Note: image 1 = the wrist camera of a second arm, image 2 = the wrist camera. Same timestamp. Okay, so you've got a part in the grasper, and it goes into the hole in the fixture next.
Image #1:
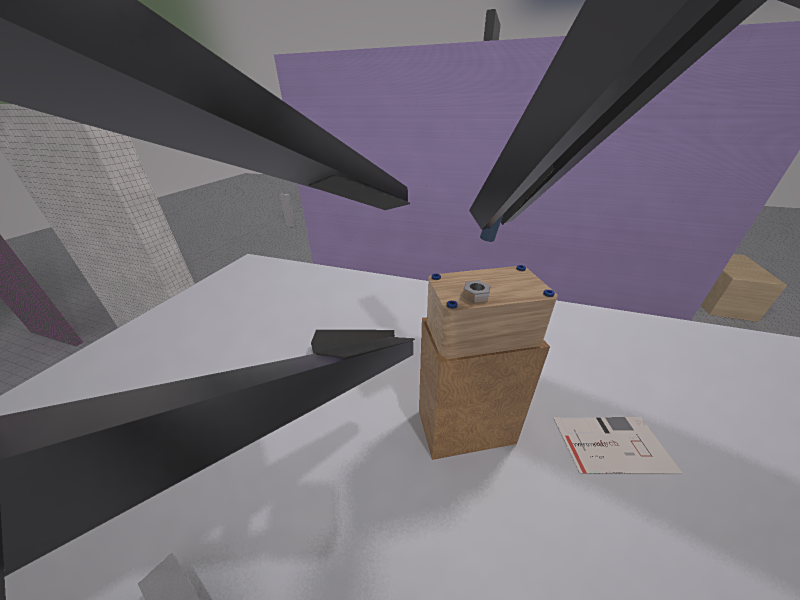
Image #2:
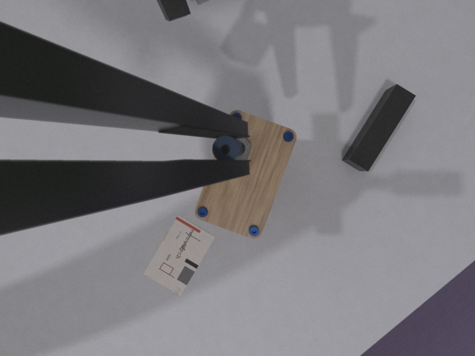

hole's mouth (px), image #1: (477, 286)
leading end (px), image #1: (487, 238)
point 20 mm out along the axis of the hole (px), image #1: (481, 258)
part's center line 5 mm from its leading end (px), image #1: (489, 230)
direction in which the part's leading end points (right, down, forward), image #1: [-0.14, 0.81, 0.57]
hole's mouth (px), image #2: (237, 148)
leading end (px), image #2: (233, 146)
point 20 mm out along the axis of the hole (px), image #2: (236, 146)
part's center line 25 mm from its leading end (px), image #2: (225, 149)
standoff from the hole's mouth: 32.6 mm
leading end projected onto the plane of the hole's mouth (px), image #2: (236, 150)
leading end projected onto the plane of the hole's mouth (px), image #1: (479, 286)
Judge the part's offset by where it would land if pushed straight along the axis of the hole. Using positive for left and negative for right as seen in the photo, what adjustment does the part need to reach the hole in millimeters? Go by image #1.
+1.6 mm
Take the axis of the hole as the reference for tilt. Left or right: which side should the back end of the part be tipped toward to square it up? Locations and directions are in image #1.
Left
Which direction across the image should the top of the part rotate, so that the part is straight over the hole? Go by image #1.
Left
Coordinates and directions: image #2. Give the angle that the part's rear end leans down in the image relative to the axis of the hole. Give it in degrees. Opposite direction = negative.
6.6
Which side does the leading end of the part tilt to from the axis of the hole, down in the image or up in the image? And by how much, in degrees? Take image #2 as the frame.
up, 6.6°
